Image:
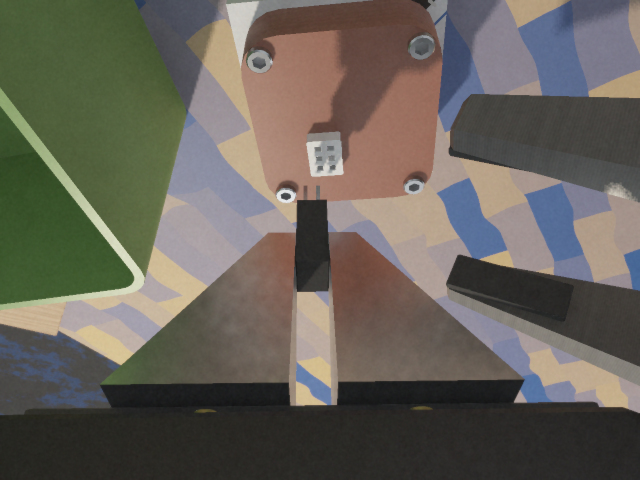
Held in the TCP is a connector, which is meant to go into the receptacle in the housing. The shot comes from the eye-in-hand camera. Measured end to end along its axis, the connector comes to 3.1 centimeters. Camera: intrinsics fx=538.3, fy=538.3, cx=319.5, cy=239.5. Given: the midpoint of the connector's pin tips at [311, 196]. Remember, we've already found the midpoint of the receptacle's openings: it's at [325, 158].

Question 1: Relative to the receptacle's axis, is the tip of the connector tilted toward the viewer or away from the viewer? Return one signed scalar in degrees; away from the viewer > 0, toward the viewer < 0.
6
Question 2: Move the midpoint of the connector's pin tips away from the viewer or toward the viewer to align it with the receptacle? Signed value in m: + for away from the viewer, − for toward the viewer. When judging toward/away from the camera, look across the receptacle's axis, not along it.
-0.0087
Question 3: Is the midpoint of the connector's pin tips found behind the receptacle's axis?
yes
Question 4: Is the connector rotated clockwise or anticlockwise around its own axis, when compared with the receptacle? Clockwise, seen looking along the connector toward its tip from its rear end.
clockwise
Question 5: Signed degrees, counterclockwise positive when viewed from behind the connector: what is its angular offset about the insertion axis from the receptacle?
-6
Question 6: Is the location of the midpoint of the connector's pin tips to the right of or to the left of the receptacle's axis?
left
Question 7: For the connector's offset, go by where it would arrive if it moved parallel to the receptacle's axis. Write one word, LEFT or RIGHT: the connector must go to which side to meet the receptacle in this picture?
RIGHT
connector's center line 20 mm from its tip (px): [312, 245]
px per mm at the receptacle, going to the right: 3.6
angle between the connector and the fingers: 0 degrees
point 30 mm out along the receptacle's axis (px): [326, 240]
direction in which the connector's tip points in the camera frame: [-0.02, -0.69, 0.72]
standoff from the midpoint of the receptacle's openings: 0.0062 m
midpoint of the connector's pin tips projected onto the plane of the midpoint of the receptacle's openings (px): [311, 181]
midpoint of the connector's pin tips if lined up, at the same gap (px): [325, 174]
